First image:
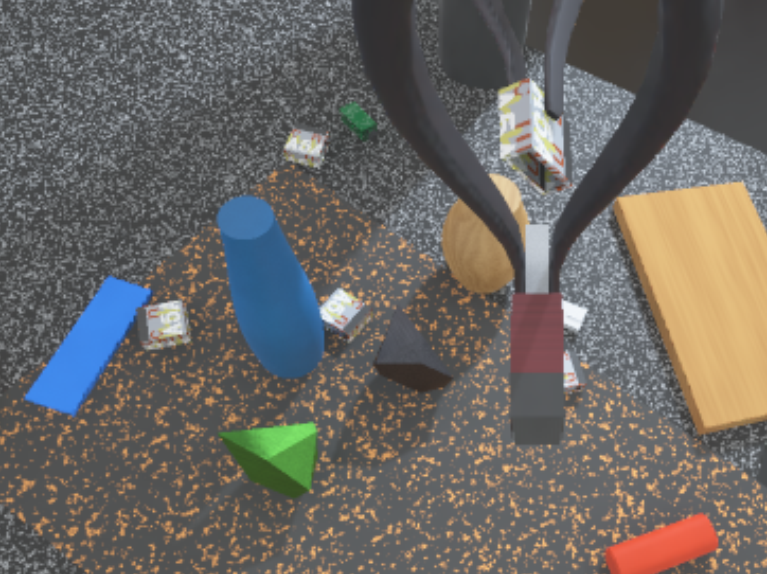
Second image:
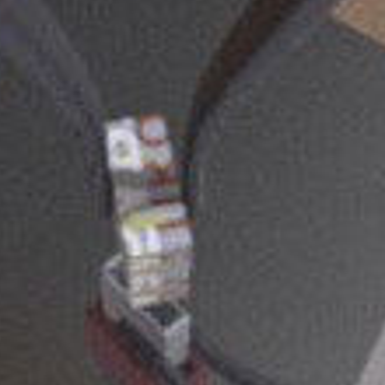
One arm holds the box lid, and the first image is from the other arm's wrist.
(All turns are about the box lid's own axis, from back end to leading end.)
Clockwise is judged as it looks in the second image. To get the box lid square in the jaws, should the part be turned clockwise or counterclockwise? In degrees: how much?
Clockwise, 10.9 degrees
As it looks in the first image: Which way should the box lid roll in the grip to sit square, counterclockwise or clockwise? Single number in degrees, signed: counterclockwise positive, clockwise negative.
10.9
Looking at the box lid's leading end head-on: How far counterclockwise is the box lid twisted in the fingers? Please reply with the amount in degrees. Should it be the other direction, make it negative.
-10.9
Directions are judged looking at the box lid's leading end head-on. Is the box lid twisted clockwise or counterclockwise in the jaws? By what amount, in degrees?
Clockwise, 10.9 degrees
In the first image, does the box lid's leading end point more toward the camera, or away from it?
Toward
